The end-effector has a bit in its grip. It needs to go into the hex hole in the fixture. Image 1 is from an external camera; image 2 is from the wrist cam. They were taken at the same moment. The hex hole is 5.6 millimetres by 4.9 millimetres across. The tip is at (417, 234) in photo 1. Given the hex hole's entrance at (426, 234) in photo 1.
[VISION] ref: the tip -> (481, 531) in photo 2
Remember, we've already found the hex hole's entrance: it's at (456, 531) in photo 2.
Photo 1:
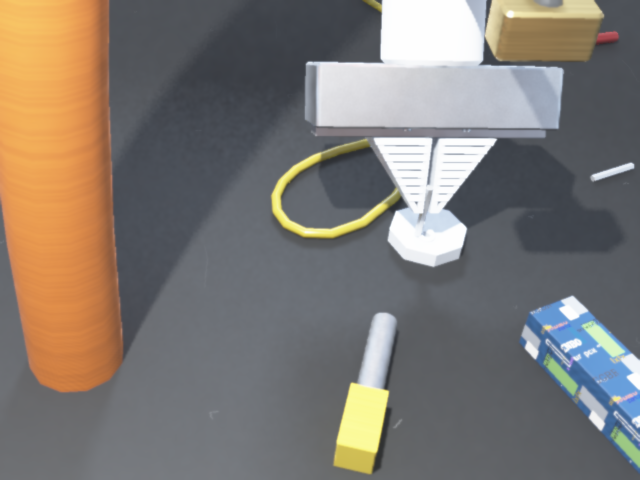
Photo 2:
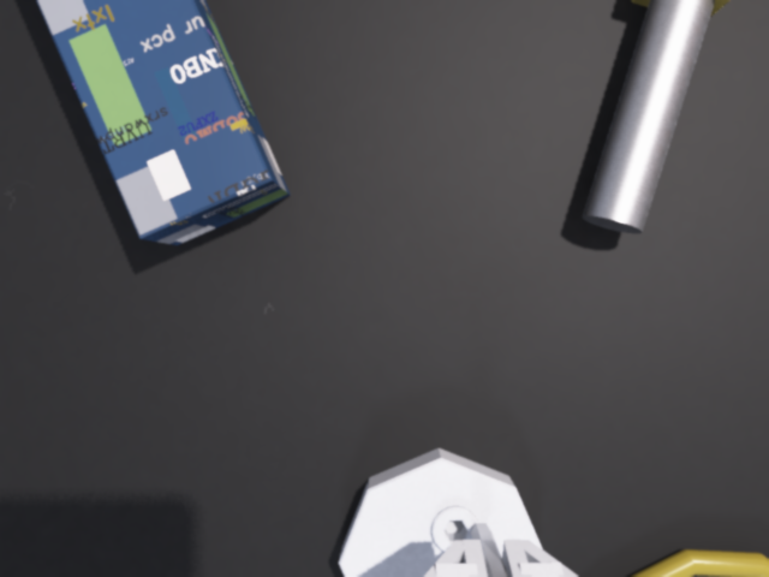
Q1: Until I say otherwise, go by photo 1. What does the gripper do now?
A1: Swing the bit's rear end 2 deg left and 3 deg away from the camera, pivoting on its tip. Move the bit 5 mm right and 2 mm away from the camera. Then push it straight in.
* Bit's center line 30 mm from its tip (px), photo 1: (427, 197)
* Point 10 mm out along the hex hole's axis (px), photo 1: (429, 222)
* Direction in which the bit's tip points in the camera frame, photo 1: [-0.11, 0.71, 0.70]
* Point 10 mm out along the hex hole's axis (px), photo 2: (460, 548)
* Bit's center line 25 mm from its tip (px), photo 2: (494, 570)
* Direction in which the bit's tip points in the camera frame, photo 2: [0.04, 0.06, 1.00]
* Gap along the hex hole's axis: 0 mm
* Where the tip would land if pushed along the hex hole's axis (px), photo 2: (481, 531)
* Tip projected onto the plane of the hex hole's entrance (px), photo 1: (417, 234)
